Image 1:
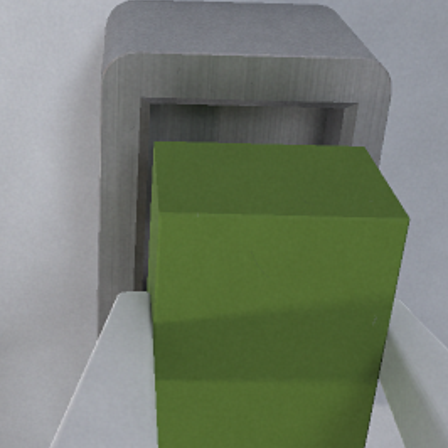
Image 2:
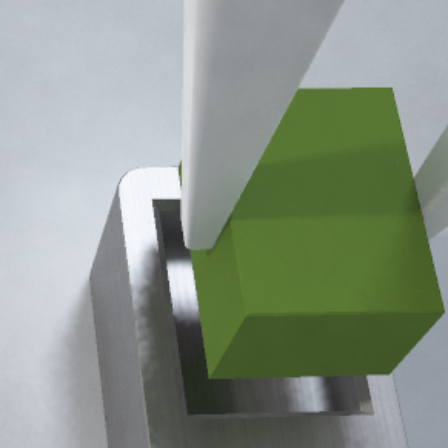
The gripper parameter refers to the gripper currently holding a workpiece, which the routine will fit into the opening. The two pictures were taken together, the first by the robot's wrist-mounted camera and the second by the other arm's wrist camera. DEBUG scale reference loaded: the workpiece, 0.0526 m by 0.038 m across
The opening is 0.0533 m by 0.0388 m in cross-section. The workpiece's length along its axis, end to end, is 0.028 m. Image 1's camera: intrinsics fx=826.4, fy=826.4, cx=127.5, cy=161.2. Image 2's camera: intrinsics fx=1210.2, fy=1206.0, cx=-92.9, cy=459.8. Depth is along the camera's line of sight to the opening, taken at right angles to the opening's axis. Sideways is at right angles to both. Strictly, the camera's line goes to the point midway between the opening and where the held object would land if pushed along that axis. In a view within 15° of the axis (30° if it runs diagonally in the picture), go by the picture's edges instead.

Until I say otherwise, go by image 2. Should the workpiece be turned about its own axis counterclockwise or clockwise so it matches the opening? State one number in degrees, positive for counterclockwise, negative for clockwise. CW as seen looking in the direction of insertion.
0.0

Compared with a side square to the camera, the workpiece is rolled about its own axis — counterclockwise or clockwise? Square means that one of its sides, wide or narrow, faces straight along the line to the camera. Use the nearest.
Counterclockwise

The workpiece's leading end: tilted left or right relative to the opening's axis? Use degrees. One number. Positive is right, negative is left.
-0.1
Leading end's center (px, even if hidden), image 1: [246, 266]
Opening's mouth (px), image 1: [237, 227]
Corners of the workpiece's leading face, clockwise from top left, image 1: [156, 142], [361, 147], [324, 374], [145, 370]
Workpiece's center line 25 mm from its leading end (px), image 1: [265, 347]
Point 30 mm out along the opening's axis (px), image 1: [257, 311]
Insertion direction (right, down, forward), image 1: [0.00, -0.42, 0.91]
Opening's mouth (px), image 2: [259, 302]
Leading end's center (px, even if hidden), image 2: [279, 269]
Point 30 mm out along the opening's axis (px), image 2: [302, 230]
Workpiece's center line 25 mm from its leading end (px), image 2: [318, 202]
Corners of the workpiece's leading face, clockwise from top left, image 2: [179, 171], [342, 168], [386, 374], [210, 378]
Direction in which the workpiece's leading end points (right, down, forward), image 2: [-0.03, 0.38, 0.93]
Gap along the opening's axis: 15.0 mm
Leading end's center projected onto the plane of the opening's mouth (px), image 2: [258, 303]
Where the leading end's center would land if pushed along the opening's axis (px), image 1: [236, 228]
